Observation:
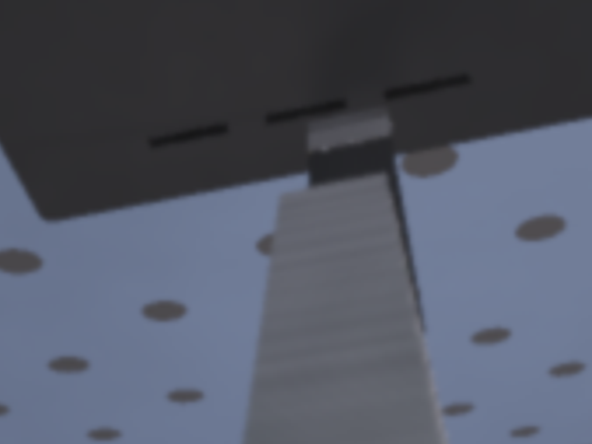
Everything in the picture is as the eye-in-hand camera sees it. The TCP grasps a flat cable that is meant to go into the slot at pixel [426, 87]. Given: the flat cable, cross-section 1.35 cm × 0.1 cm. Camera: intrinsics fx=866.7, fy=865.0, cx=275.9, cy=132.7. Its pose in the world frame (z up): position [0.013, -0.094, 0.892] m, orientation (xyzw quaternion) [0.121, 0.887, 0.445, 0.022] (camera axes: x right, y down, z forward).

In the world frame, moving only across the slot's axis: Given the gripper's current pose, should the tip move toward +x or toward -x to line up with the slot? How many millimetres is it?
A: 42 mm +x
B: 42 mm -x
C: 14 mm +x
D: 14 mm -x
D

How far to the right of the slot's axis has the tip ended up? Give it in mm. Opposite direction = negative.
-14

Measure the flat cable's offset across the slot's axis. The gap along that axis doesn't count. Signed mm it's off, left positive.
14 mm

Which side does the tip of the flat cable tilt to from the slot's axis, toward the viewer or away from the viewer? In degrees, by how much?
10° away

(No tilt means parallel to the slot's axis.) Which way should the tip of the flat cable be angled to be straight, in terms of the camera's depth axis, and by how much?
Toward the camera, 10°

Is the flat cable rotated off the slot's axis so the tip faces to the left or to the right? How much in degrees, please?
0°

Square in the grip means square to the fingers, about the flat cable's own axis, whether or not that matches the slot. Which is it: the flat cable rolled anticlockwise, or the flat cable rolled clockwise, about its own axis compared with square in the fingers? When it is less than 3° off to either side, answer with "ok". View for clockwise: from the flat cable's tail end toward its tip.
ok

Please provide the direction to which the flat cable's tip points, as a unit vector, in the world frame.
[0.00, 0.44, -0.90]

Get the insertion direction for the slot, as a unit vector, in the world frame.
[0.00, 0.28, -0.96]

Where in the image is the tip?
(347,117)

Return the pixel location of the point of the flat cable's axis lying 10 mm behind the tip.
(349,145)

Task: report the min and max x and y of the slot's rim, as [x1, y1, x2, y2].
[383, 74, 469, 101]

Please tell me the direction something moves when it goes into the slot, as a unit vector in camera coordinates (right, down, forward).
[0.00, -0.60, 0.80]

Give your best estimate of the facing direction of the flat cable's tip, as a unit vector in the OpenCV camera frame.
[0.04, -0.46, 0.89]

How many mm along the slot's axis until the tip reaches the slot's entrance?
5 mm

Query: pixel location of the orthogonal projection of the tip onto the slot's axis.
(430,103)

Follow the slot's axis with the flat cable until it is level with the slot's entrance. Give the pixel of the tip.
(345,101)
